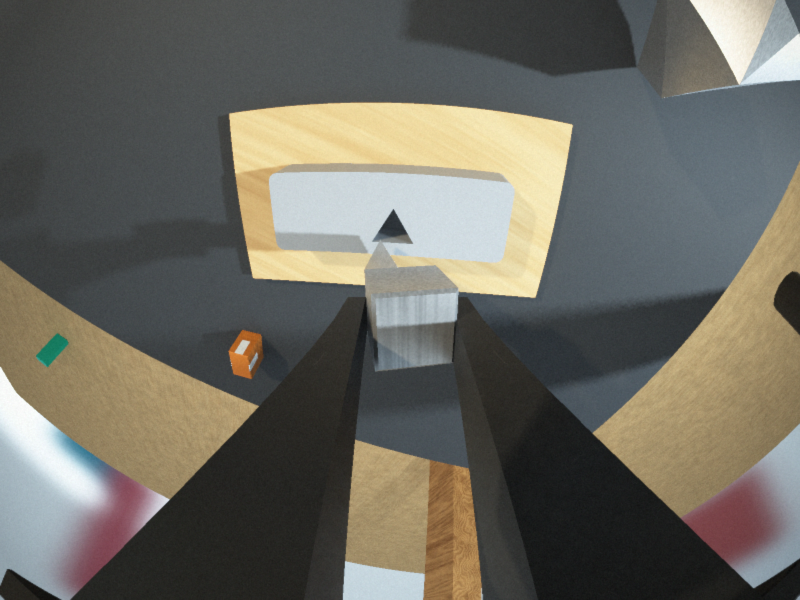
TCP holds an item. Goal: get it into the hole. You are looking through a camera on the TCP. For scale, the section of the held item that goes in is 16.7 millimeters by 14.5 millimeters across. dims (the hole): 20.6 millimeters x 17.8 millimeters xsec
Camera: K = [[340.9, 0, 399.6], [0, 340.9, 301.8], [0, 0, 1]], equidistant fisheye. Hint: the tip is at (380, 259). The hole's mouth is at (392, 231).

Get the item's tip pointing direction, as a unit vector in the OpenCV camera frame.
[-0.17, -0.36, 0.92]

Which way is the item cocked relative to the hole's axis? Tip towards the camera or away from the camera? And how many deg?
Away, 16 deg

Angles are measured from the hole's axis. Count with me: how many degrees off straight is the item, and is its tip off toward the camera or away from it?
16 degrees, away from the camera.

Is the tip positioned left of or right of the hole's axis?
Left

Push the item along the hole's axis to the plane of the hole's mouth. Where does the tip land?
(383, 251)

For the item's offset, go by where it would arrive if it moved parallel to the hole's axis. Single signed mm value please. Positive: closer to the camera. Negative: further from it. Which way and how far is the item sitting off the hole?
-11

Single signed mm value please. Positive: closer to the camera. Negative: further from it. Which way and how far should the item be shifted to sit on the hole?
11

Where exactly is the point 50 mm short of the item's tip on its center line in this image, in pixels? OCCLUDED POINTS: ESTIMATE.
(398, 295)

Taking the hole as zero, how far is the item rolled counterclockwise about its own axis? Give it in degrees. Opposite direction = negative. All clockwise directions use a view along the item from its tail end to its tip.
2

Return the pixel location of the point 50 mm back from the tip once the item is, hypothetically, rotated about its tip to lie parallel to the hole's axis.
(362, 324)

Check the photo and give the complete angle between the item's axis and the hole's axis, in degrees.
19 deg
